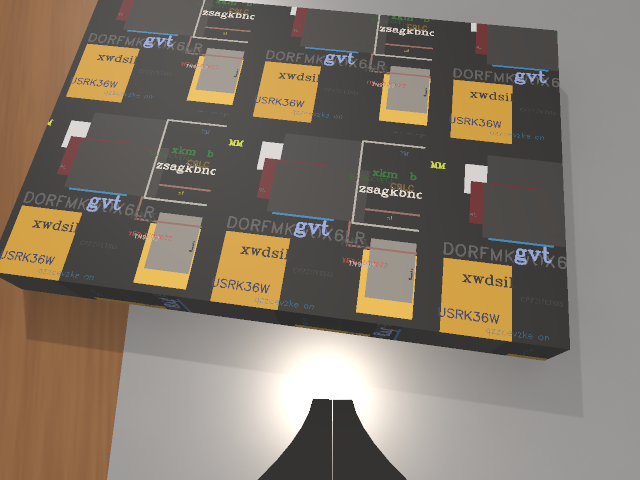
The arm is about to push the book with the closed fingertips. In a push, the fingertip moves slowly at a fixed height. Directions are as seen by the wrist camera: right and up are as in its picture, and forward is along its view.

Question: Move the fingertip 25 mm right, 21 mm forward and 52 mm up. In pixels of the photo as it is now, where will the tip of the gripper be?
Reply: (398, 250)

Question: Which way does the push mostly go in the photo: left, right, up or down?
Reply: up

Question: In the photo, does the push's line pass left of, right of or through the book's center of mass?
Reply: Right of it

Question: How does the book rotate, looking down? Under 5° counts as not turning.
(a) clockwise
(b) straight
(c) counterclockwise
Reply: c

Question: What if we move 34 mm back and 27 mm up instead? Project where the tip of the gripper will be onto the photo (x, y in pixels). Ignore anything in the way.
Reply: (335, 351)
